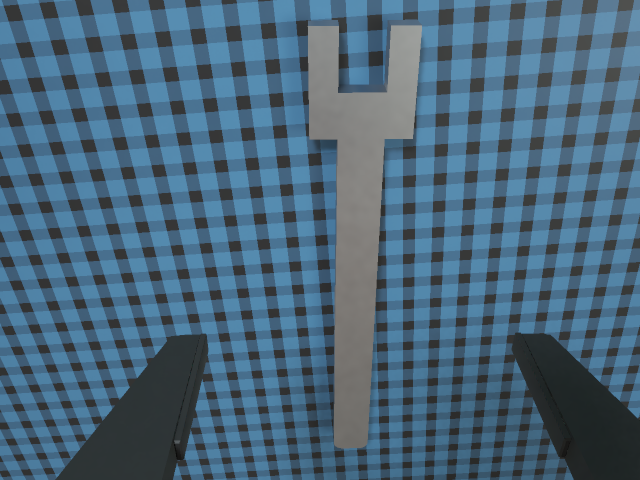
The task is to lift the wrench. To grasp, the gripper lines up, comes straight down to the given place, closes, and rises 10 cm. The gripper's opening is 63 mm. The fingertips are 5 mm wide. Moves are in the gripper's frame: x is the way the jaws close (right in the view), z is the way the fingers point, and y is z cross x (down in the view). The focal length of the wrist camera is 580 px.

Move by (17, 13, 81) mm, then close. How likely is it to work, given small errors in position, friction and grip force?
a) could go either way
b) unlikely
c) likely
c
